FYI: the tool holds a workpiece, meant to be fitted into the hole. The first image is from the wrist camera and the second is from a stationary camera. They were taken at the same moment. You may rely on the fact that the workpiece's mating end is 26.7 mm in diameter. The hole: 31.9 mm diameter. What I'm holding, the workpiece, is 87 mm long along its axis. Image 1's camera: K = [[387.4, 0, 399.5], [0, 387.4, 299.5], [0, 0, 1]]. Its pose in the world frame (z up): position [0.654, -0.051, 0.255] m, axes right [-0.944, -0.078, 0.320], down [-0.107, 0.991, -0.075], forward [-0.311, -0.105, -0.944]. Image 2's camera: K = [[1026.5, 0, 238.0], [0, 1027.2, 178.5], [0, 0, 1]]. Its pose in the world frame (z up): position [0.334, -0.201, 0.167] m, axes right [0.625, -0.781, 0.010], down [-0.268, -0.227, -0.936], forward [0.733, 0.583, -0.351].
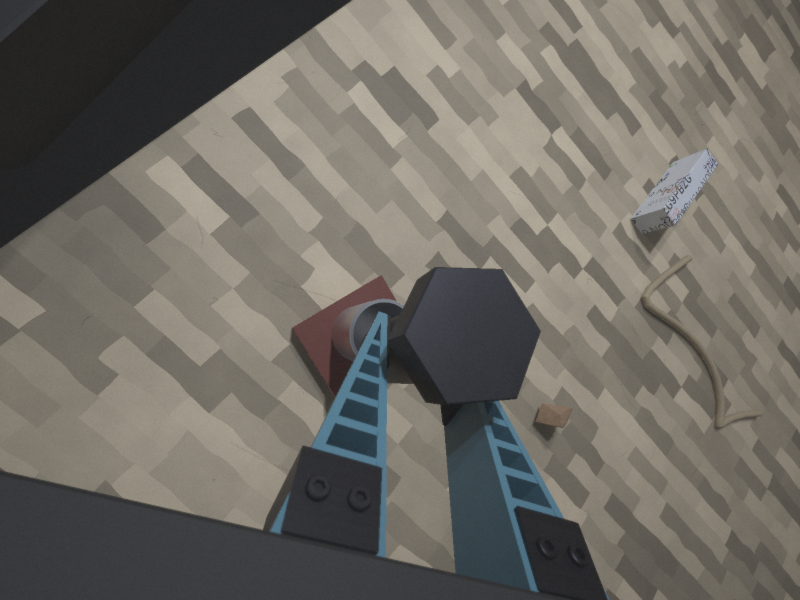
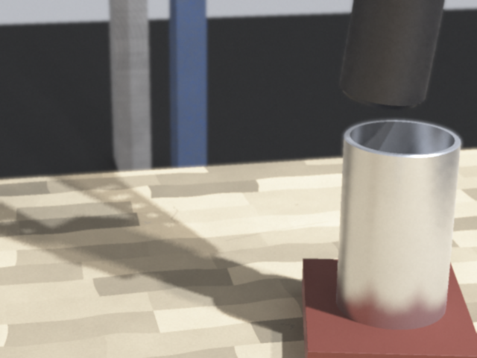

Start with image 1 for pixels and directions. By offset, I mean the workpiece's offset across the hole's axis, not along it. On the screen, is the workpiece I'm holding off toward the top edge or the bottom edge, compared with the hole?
bottom
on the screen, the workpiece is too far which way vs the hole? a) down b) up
a
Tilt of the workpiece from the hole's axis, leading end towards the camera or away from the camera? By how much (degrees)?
2° away
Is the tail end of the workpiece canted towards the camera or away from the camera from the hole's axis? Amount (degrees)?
2° towards
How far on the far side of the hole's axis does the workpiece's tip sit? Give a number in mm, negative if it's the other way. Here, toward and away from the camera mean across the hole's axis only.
-1.5
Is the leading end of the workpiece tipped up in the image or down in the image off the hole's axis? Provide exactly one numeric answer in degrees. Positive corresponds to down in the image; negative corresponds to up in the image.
7
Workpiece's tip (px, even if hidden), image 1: [385, 354]
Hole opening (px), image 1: [384, 334]
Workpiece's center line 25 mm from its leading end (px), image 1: [402, 350]
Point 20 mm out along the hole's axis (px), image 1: [397, 334]
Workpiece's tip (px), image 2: [380, 96]
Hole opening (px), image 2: [402, 137]
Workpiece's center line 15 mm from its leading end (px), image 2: [389, 50]
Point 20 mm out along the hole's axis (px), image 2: [406, 73]
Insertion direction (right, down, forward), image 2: [-0.01, 0.94, 0.35]
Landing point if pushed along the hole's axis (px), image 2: [378, 129]
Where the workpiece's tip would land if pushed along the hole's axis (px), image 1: [379, 352]
